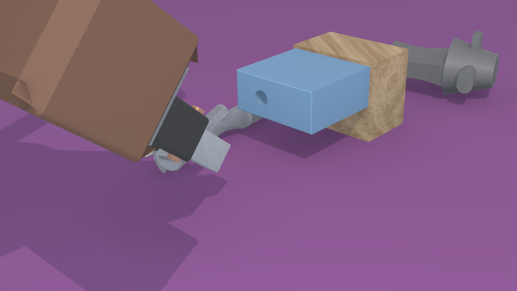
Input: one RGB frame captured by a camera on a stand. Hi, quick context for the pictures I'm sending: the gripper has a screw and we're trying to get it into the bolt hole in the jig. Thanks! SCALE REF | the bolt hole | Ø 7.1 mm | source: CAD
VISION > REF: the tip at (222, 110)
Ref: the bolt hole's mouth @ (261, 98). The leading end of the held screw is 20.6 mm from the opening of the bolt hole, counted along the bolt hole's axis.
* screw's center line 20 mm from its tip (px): (195, 133)
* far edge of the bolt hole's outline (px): (256, 100)
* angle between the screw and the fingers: 49 degrees
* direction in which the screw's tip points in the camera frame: [0.47, -0.48, 0.74]
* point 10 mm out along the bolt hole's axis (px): (244, 105)
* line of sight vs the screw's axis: 42 degrees
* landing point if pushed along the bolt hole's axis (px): (256, 96)
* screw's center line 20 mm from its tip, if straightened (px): (185, 125)
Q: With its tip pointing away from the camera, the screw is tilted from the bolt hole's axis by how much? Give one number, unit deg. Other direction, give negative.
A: 10
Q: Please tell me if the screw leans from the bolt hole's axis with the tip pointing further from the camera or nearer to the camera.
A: further
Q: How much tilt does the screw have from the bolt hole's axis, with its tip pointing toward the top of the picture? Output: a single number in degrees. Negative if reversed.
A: 13
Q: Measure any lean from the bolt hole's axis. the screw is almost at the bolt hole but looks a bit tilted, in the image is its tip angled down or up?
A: its tip is angled up.
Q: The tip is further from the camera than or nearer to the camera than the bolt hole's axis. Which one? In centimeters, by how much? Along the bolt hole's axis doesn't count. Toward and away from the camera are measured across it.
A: 0.2 cm further
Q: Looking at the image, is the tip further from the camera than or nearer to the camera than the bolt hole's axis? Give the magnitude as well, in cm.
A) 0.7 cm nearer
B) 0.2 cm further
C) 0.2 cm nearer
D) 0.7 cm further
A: B
